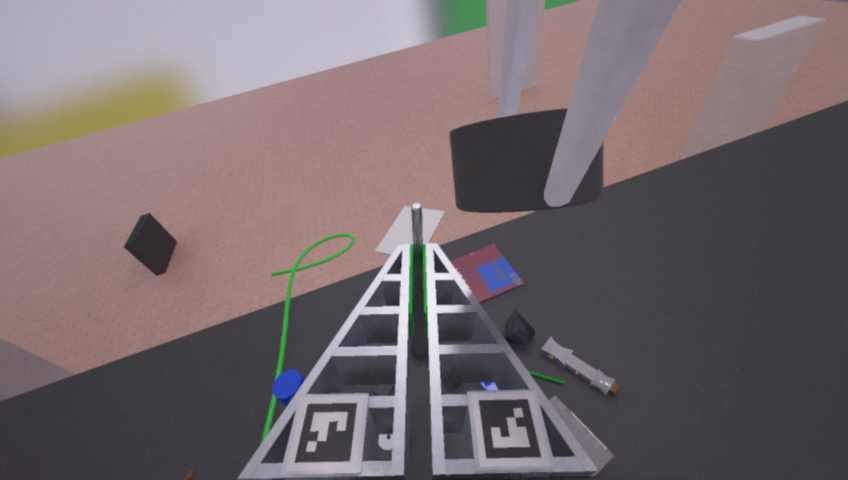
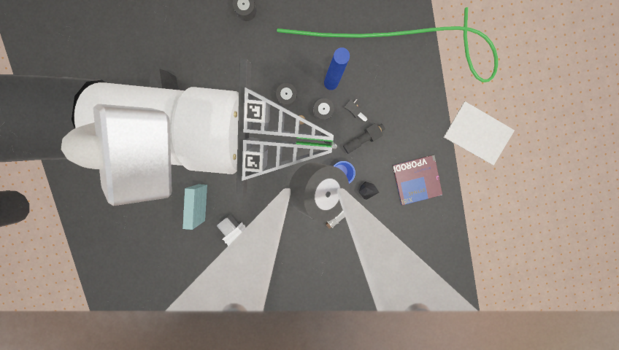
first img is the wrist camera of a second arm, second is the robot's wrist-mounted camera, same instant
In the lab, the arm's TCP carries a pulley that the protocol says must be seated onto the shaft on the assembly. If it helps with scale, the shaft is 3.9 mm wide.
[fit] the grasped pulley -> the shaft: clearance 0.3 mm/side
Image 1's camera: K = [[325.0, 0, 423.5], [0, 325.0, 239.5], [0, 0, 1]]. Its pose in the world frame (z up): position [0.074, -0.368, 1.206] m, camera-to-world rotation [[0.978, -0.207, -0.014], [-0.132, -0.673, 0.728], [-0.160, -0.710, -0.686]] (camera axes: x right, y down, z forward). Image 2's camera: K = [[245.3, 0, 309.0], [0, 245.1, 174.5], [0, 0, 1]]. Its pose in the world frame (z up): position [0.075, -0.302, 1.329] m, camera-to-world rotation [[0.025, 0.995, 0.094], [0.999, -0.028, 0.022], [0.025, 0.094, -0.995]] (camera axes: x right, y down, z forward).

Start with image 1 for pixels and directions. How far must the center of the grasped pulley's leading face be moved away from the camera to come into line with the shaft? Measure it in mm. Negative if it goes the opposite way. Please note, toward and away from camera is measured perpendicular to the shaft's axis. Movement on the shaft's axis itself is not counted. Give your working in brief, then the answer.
Leading end at (524, 202), shaft at (416, 205)
Gap along the axis ≈ 12.9 mm
Pushed straight on, it lands at (516, 235)
Its miss has a component of 20.3 px nearer to the camera
Scale that way ≈ 1.98 px/mm
Offset = 20.3 / 1.98 = 10.3 mm
=> 10.3
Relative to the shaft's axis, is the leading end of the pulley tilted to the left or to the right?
right
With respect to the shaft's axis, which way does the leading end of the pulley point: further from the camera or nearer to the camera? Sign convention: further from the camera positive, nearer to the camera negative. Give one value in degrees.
-32
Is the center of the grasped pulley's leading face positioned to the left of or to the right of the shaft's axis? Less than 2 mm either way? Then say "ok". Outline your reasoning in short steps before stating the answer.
Leading end at (524, 202), shaft at (416, 205)
Gap along the axis ≈ 12.9 mm
Pushed straight on, it lands at (516, 235)
Its miss has a component of 102.0 px to the right
Scale that way ≈ 3.06 px/mm
Offset = 102.0 / 3.06 = 33.3 mm
=> right
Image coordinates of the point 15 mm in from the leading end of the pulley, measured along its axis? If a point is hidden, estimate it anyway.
(522, 148)
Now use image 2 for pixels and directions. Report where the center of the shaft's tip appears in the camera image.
(334, 146)
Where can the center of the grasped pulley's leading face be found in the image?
(310, 188)
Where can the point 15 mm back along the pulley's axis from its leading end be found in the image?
(322, 192)
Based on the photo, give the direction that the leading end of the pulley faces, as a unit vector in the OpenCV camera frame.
[-0.55, -0.16, 0.82]
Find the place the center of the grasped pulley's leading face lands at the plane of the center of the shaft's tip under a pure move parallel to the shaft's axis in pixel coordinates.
(310, 183)
